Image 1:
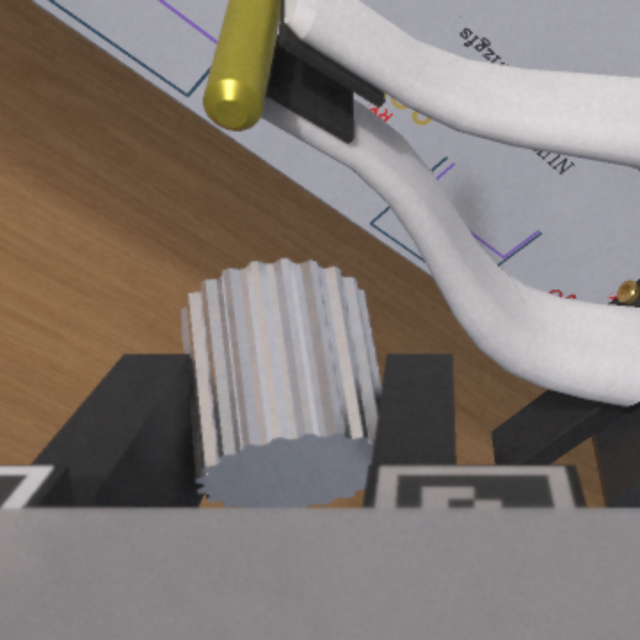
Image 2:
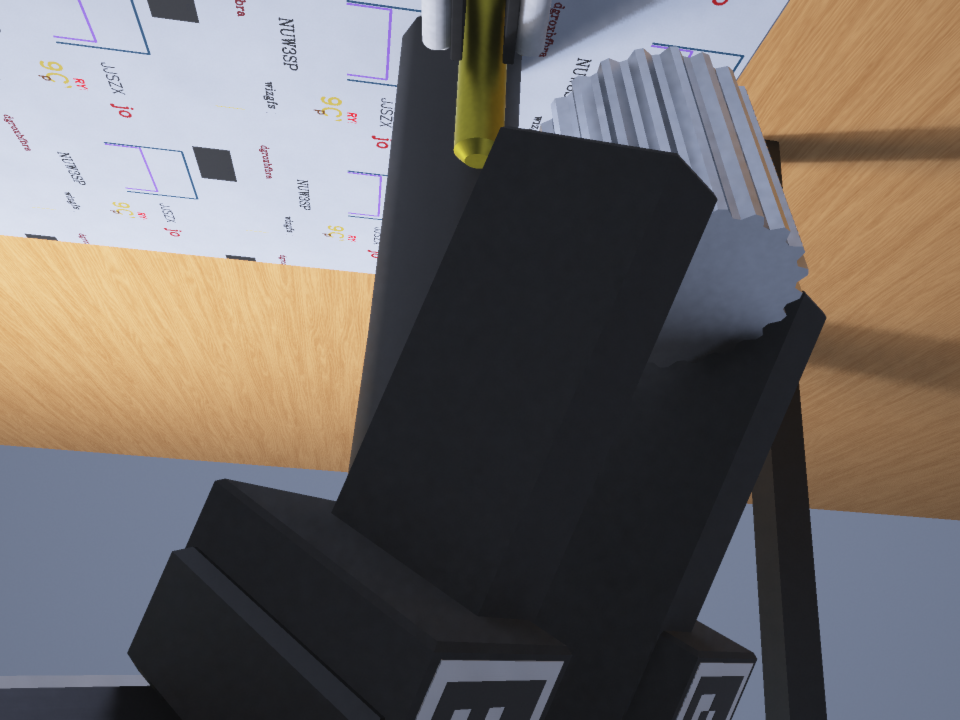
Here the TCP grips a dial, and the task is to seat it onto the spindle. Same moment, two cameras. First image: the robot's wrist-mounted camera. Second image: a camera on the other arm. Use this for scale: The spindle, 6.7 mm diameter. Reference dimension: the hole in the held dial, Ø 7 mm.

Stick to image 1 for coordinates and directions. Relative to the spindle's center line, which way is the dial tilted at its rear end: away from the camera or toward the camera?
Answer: Away
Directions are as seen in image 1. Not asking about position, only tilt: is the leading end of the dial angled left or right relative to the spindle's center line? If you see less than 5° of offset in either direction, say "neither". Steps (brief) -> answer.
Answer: Leading end at (274, 312)
20 mm back along its center line: (294, 453)
If it were straight, that would be at (256, 434)
The difference has a component of 42.2 px right
At about 8.55 px/mm, that's 42.2 / 8.55 = 4.9 mm
Its rear end leans asin(4.9 / 20) = 14° that way, so its leading end points left
Answer: Left
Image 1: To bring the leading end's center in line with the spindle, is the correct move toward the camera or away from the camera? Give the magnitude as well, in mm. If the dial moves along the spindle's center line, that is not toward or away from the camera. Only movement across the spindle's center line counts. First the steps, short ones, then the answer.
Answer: Image 1: leading end at (274, 312), spindle at (230, 113)
Image 2: leading end at (642, 138), spindle at (478, 161)
Let g be the gap along the axis, d the offset away from image 1's camera, and s the offset to the right in image 1
s ≈ 9.2 mm
In image 1 it looks 22.0 mm out along the axis: 0.58 g + 0.81 d - 0.06 s = 22.0
In image 2 it looks -3.3 mm out along the axis: 0.86 g - 0.19 d - 0.48 s = -3.3
Solving: g = 6.4 mm, d = 23.2 mm
Answer: Toward, 23.2 mm
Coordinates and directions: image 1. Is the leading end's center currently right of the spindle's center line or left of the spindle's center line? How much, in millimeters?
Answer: Right, 9.2 mm
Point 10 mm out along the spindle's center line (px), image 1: (218, 168)
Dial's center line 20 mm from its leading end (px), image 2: (675, 275)
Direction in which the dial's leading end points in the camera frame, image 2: [-0.05, -0.82, 0.58]
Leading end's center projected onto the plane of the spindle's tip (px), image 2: (641, 90)
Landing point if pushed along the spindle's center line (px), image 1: (279, 278)
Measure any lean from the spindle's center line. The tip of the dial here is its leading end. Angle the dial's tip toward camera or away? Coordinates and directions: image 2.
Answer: toward
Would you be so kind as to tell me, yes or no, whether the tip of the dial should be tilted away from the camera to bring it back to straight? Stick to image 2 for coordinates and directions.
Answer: No
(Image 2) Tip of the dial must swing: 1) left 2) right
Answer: 2
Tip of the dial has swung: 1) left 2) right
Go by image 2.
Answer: 1
